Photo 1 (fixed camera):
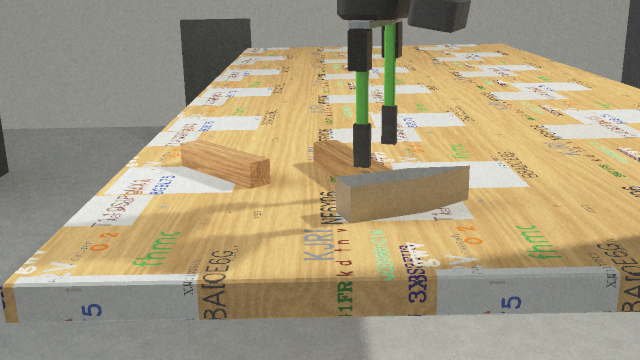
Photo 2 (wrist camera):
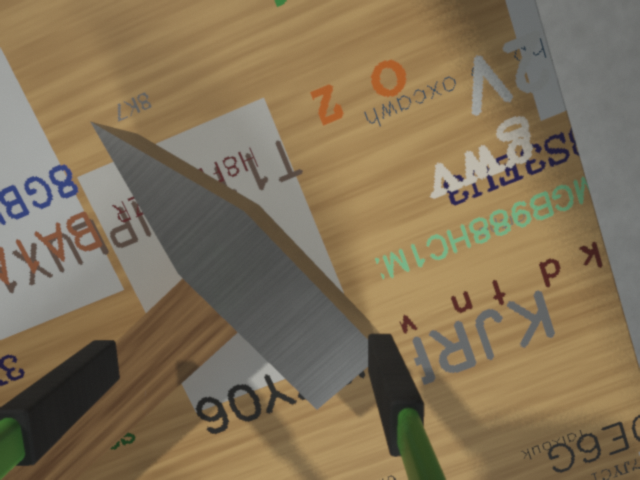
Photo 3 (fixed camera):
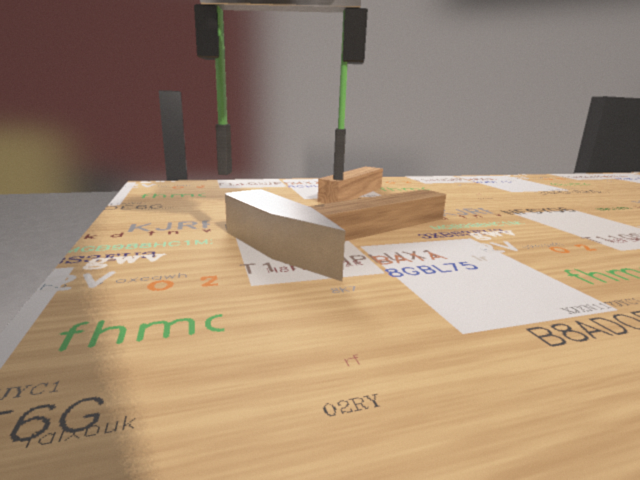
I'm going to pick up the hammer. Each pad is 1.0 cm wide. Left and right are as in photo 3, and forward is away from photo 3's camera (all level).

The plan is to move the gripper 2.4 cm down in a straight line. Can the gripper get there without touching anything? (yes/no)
no
